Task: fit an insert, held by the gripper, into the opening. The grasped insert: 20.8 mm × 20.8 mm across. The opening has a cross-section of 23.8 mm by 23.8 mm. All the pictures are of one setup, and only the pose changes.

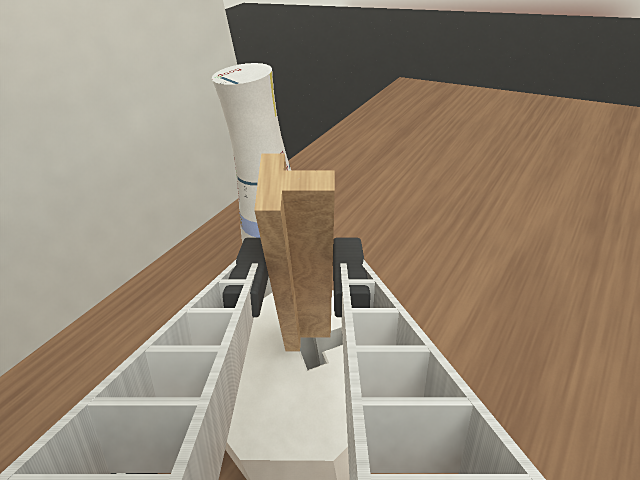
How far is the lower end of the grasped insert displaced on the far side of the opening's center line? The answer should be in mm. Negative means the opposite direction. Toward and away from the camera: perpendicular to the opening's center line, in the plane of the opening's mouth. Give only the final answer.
-1
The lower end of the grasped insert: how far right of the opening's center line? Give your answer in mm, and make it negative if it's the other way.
-6
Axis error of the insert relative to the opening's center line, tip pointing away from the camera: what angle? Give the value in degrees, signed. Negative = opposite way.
16
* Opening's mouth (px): (322, 341)
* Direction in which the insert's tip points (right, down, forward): [0.00, 0.57, 0.82]

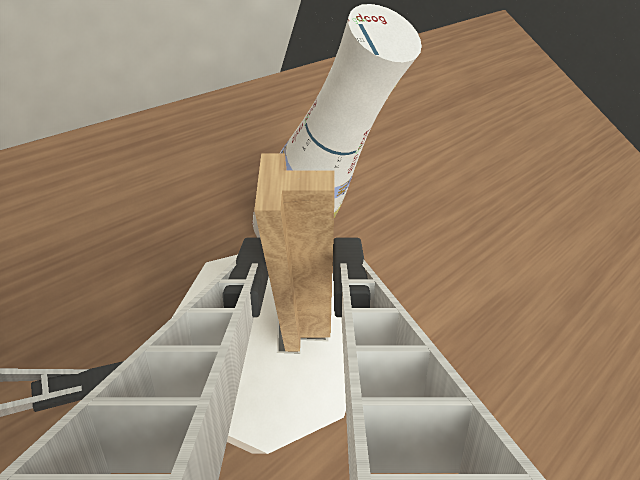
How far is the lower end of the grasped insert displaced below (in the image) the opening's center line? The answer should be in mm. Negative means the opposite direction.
3
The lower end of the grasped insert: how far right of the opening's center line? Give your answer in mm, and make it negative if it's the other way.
1
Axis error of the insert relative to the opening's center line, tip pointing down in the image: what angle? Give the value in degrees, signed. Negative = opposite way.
8
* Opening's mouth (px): (303, 327)
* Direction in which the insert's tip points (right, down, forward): [0.00, 0.57, 0.82]

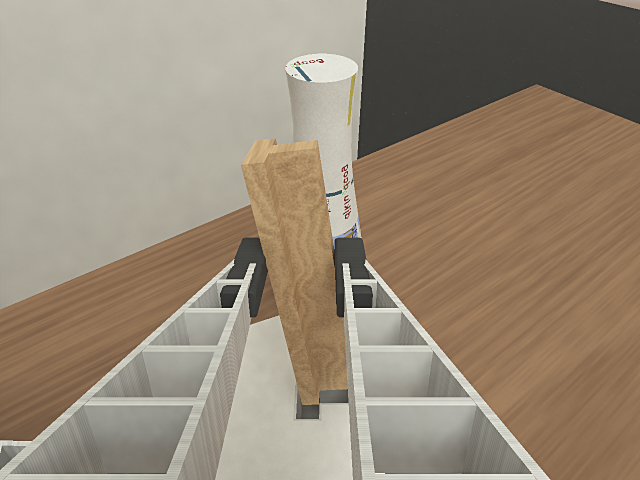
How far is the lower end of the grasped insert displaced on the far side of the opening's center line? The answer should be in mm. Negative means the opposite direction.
0
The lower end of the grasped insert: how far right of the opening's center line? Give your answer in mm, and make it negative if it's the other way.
2
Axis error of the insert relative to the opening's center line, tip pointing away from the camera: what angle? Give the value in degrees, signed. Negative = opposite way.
-12
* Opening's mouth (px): (324, 390)
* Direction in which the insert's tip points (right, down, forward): [0.14, 0.85, 0.51]

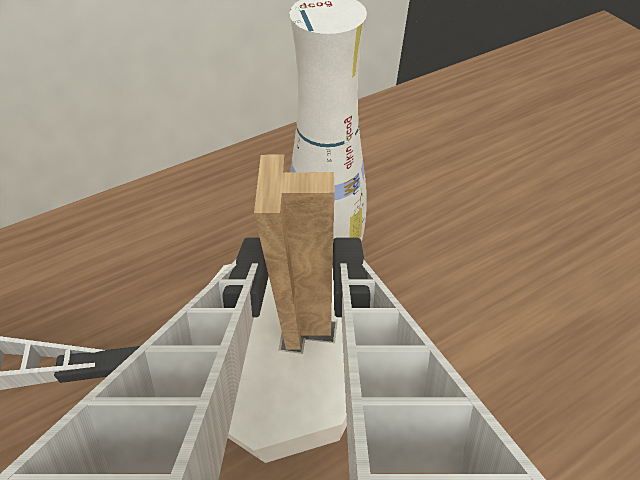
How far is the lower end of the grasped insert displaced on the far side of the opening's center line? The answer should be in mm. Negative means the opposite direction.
0
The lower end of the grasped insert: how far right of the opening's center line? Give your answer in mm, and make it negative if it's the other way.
0
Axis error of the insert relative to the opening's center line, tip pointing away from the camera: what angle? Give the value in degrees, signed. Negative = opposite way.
1
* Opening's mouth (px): (309, 327)
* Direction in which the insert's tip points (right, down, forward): [0.00, 0.56, 0.83]

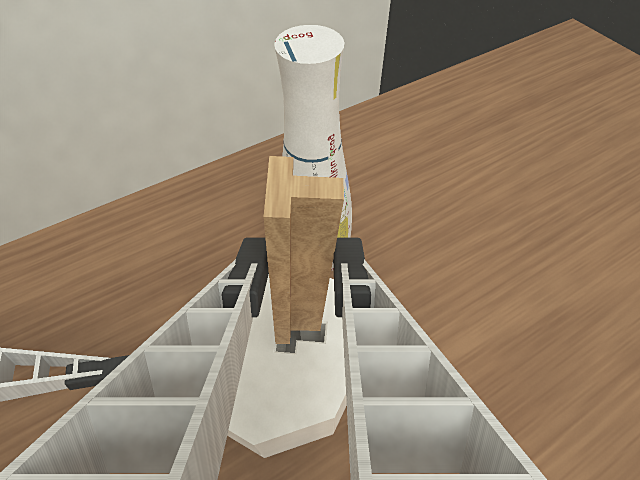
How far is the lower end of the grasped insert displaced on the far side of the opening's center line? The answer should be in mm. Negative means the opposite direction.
-3
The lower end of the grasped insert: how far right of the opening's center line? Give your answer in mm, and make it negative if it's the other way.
-1
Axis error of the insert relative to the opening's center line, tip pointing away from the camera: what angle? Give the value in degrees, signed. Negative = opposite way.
4
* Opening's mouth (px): (301, 330)
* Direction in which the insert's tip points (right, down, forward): [-0.07, 0.53, 0.85]

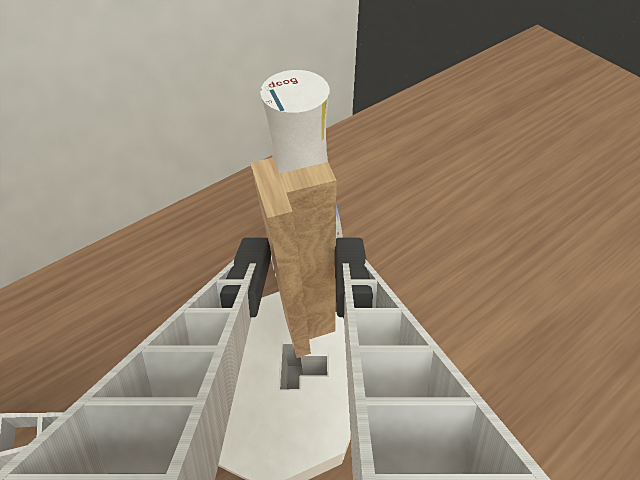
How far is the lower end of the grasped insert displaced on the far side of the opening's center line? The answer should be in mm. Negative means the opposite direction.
7
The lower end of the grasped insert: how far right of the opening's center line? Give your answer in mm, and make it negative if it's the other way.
6
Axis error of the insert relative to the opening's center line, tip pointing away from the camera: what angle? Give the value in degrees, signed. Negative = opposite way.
0
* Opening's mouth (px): (304, 365)
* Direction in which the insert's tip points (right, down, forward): [0.02, 0.58, 0.82]

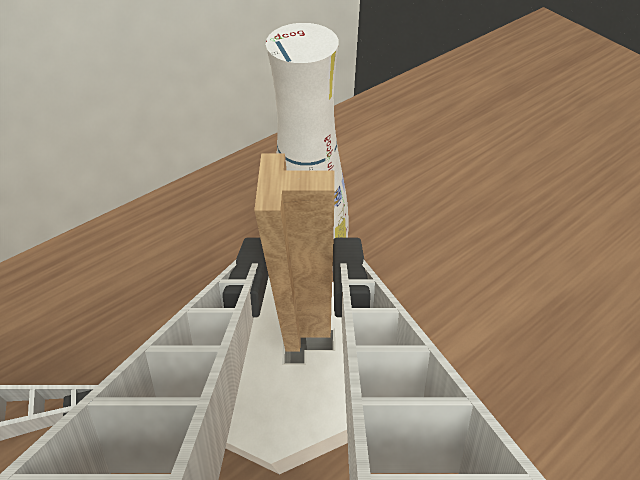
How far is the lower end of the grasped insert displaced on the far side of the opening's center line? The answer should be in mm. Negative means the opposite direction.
0
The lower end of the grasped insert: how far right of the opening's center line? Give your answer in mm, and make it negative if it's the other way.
0
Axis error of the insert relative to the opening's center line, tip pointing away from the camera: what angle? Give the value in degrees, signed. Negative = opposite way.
0
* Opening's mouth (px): (309, 339)
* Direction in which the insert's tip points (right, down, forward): [0.00, 0.57, 0.82]

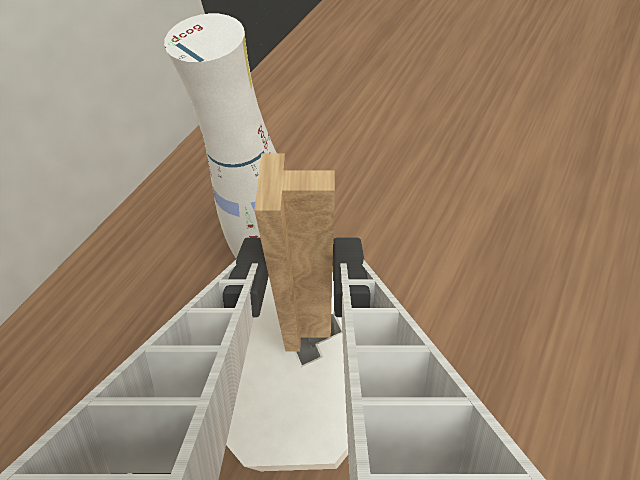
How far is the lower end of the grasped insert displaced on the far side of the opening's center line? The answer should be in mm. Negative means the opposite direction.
0
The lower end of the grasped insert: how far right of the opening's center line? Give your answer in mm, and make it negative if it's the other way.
-3
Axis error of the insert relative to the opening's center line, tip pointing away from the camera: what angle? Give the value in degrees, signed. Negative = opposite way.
-3
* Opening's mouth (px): (315, 331)
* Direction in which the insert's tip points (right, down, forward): [0.00, 0.57, 0.82]
